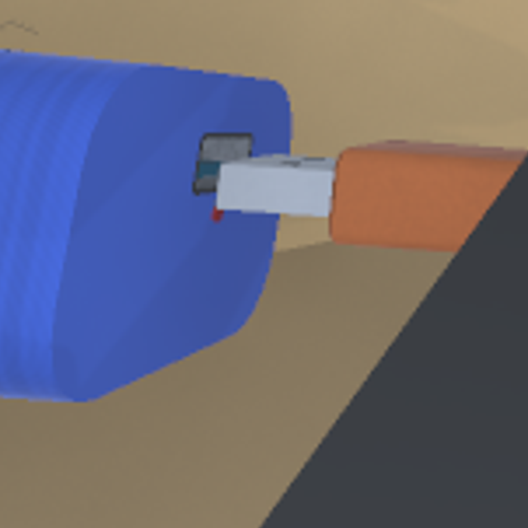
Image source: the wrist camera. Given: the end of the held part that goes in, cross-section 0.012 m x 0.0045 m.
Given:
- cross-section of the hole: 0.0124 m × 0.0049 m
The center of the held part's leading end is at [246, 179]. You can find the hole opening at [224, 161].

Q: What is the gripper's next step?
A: Tilt the held part's tail end 5.2° away from the camera, pivoting on its tip. Twist it 3.4° clockwise, as seen from its tail end. Move the held part 2 mm up in the image and 3 mm away from the camera. Then push it straight in.
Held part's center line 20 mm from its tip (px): [438, 194]
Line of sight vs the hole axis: 68.9°
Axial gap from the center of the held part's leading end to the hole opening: 4 mm
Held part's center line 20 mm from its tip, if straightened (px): [442, 197]
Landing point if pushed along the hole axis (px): [210, 176]
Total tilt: 5.2°
